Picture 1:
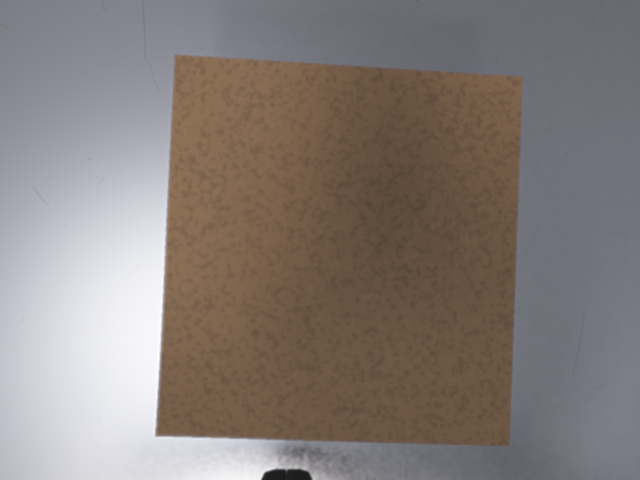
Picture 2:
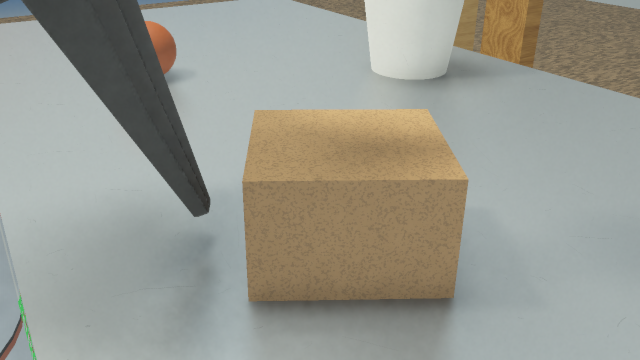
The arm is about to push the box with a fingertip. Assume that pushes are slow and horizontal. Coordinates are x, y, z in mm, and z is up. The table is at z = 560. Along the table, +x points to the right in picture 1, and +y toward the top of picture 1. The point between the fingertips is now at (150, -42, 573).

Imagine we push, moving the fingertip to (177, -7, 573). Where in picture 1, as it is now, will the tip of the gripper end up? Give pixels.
(390, 336)

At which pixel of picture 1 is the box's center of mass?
(333, 252)

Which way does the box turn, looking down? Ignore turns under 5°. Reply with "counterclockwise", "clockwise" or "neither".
counterclockwise

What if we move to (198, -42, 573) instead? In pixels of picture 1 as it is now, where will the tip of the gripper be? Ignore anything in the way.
(467, 472)
